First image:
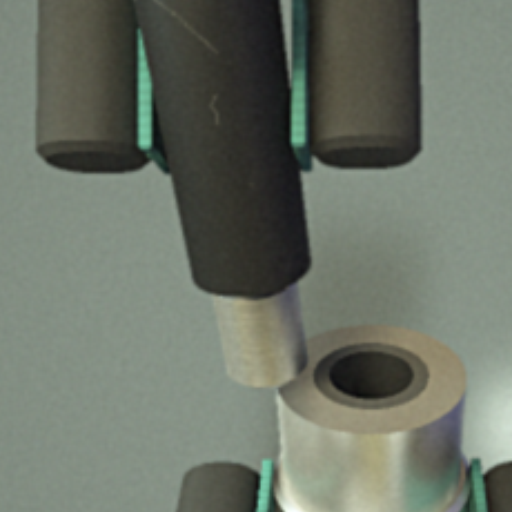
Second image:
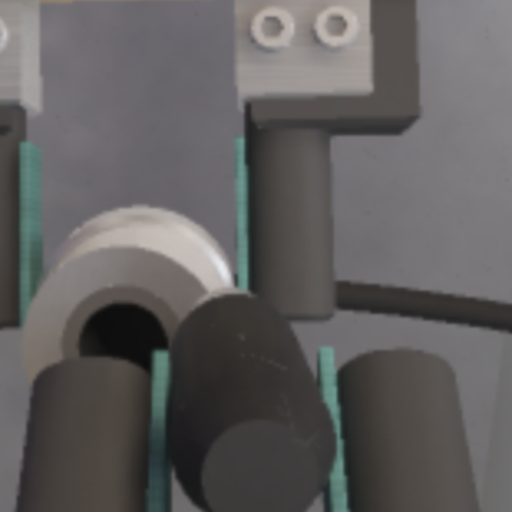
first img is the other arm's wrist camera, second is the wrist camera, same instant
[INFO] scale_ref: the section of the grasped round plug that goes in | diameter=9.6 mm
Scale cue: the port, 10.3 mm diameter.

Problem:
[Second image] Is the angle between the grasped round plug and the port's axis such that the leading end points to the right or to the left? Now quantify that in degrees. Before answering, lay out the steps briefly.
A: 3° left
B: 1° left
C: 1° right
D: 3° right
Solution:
Leading end at [228, 327]
30 mm back along its center line: [244, 401]
If it were straight, that would be at [223, 403]
The difference has a component of 21.0 px to the right
At about 11.39 px/mm, that's 21.0 / 11.39 = 1.8 mm
Its rear end leans asin(1.8 / 30) = 3° that way, so its leading end points to the left
=> A

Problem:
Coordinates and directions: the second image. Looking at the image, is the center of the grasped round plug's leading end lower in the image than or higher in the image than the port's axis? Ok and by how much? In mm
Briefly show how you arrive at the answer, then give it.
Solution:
Leading end at [228, 327], port at [123, 346]
Gap along the axis ≈ 1.9 mm
Pushed straight in, it lands at [228, 323]
Its miss has a component of 22.8 px toward the top of the picture
Scale that way ≈ 8.67 px/mm
Offset = 22.8 / 8.67 = 2.6 mm
=> 2.6 mm higher

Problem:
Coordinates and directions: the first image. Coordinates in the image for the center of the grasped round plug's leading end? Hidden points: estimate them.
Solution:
[269, 373]

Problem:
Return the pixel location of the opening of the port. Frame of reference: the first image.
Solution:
[371, 374]

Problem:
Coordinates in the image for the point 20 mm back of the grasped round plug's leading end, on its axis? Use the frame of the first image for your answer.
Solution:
[243, 216]

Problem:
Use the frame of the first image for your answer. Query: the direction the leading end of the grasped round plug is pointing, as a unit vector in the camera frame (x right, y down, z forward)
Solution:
[0.07, 0.83, 0.55]

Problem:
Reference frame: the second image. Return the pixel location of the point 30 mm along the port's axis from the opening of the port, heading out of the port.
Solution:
[90, 426]

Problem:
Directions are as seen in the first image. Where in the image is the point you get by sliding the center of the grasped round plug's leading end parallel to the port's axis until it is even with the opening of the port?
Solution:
[270, 386]
